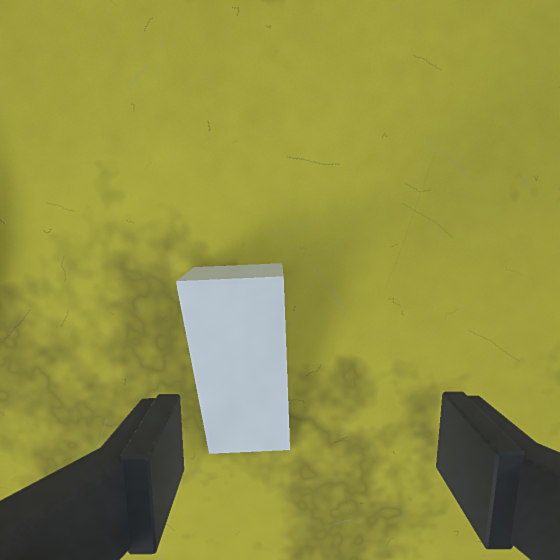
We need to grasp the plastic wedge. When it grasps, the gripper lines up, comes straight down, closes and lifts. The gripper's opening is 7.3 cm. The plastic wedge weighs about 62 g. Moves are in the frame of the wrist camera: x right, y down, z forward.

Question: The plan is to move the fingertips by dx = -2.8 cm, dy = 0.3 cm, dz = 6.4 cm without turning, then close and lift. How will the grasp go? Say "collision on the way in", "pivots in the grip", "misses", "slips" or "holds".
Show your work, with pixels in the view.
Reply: Open fingertips: [157, 382] and [318, 380]
Their height above the table: 1.3 cm
Way in: clear.
The fingers overlap it by 0.7 cm from their tips.
Width at the pads: 4.0 cm
Once gripped, the pads press on it head-on.
Weight: about 62 g
Center of mass: [240, 343], 1.6 cm horizontally from the middle of where it's gripped
The pads can hold that.
Answer: holds
